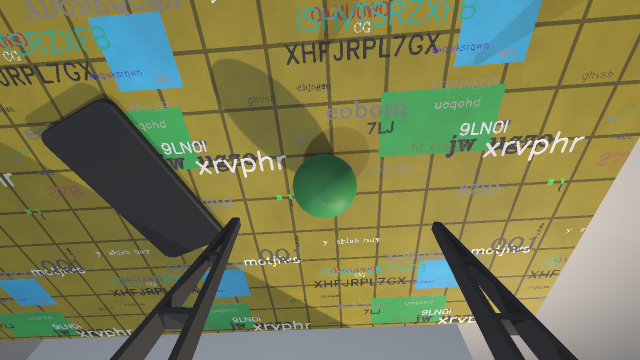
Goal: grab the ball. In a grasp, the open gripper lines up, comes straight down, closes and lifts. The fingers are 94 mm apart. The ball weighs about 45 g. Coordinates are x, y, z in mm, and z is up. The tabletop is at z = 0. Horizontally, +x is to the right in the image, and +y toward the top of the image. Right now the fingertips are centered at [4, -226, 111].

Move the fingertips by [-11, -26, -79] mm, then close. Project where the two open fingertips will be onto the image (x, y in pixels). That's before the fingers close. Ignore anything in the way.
[257, 182] and [375, 185]

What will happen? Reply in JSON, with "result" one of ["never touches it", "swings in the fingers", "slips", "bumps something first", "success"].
{"result": "success"}

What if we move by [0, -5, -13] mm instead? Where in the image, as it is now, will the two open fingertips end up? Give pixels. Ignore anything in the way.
[247, 213] and [421, 217]

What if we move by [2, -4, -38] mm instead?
[259, 186] and [411, 189]

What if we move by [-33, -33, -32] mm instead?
[209, 228] and [353, 231]

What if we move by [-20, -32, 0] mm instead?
[212, 266] and [383, 269]

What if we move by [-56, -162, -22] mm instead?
[211, 348] and [319, 350]

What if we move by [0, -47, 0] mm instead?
[252, 284] and [414, 287]

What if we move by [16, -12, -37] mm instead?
[284, 198] and [432, 201]

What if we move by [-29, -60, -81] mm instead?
[241, 214] and [350, 216]
